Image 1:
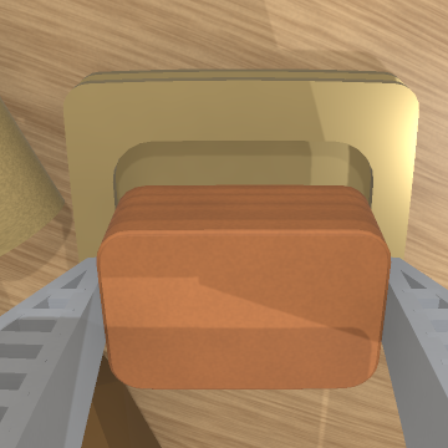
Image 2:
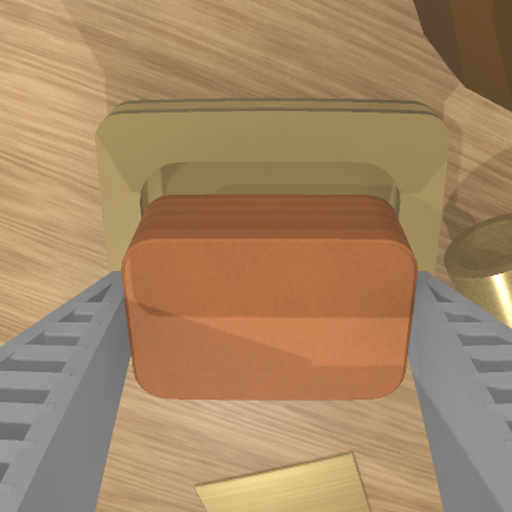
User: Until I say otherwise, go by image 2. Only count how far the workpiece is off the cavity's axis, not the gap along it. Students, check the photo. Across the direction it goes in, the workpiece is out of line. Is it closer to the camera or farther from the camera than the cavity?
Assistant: Closer
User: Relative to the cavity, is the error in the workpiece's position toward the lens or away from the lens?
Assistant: Toward the lens
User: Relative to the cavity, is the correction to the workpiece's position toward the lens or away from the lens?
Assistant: Away from the lens
